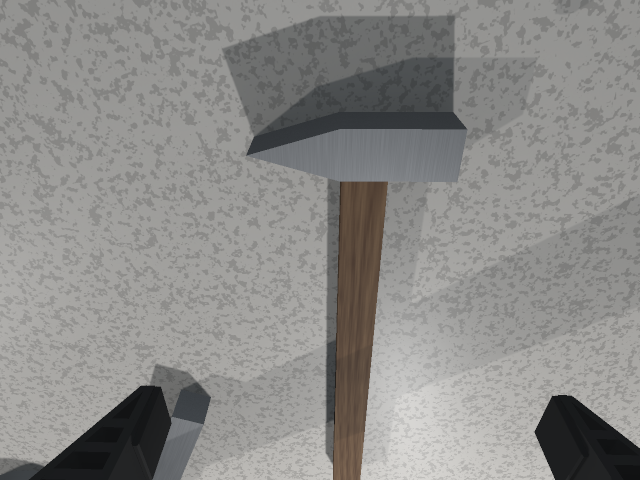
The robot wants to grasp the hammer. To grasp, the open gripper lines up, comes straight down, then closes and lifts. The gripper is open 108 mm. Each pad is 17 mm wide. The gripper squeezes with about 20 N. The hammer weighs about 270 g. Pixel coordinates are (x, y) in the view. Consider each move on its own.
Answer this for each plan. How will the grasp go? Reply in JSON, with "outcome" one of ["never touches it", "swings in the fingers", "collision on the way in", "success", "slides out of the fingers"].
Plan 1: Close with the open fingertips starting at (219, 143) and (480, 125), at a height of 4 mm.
{"outcome": "success"}
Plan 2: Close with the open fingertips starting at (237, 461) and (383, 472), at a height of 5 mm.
{"outcome": "swings in the fingers"}
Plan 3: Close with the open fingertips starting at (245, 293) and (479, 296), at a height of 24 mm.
{"outcome": "never touches it"}
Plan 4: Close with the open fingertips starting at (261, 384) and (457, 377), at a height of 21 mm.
{"outcome": "never touches it"}
